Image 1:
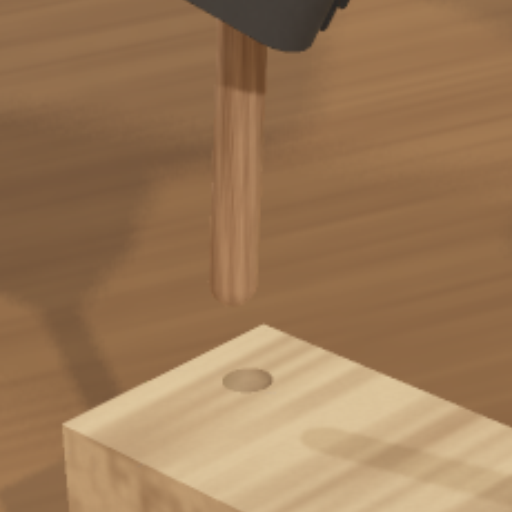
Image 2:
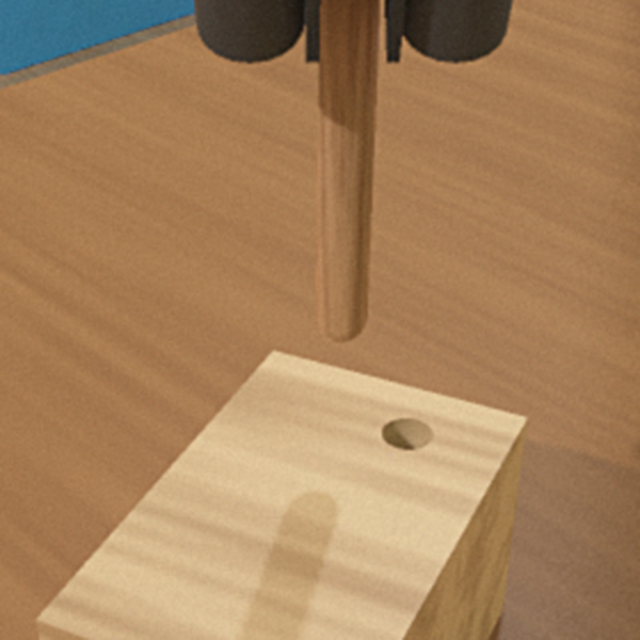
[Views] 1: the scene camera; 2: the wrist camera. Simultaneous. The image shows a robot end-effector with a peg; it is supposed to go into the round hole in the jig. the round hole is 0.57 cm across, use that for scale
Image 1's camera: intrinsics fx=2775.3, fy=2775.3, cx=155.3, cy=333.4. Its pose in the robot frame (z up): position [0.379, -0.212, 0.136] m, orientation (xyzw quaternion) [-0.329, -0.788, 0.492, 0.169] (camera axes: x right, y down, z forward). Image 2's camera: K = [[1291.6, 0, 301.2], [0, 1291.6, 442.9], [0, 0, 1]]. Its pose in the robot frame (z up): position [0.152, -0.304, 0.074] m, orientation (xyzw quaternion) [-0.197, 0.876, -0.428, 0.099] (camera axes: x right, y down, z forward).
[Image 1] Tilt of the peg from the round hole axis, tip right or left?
Left

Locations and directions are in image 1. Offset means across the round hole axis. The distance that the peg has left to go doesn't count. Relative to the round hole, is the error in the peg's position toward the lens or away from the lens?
Toward the lens

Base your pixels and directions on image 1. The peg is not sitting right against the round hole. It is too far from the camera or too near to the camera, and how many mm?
Too near to the camera, by 7.5 mm.

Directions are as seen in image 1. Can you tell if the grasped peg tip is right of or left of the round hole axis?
Left

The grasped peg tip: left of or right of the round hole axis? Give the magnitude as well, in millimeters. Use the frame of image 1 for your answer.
1.3 mm left
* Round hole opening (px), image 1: [247, 380]
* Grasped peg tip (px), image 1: [232, 303]
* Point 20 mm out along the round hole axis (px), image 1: [239, 219]
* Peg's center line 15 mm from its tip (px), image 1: [237, 177]
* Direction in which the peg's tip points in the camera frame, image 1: [-0.02, 0.88, 0.48]
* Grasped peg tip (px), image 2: [340, 337]
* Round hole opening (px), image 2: [407, 433]
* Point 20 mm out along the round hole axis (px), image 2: [416, 274]
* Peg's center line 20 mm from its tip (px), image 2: [345, 163]
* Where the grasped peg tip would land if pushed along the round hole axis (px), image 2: [339, 442]
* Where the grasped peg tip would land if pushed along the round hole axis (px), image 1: [237, 413]
